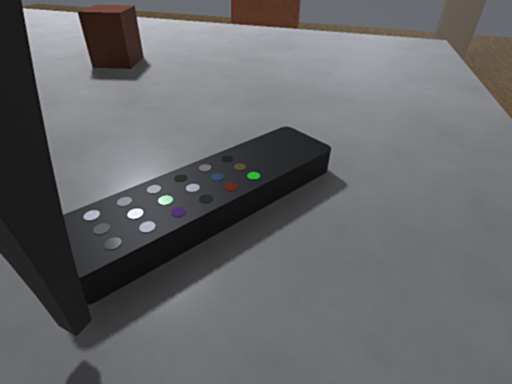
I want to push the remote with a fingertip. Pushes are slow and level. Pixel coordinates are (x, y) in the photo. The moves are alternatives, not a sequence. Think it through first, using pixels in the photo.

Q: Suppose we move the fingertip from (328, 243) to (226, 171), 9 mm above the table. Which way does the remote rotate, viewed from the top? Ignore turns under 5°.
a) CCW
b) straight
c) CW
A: Center of mass: (212, 192)
Looking along the push, its line passes 18 mm right of the center of mass.
Pushing on the right turns it counterclockwise.
Answer: a

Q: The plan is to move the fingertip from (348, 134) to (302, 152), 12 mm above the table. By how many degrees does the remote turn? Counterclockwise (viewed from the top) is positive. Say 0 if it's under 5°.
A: Center of mass: (212, 192)
The line of the push goes through the center of mass.
That leaves almost no lever to turn it.
Answer: 0

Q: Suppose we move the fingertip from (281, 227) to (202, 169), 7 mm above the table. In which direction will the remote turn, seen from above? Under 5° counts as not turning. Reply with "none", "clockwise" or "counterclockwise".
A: Center of mass: (212, 192)
Looking along the push, its line passes 10 mm right of the center of mass.
Pushing on the right turns it counterclockwise.
Answer: counterclockwise

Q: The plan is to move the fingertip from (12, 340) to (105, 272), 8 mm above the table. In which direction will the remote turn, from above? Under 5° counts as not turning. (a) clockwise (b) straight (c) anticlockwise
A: Center of mass: (212, 192)
The line of the push goes through the center of mass.
That leaves almost no lever to turn it.
Answer: b
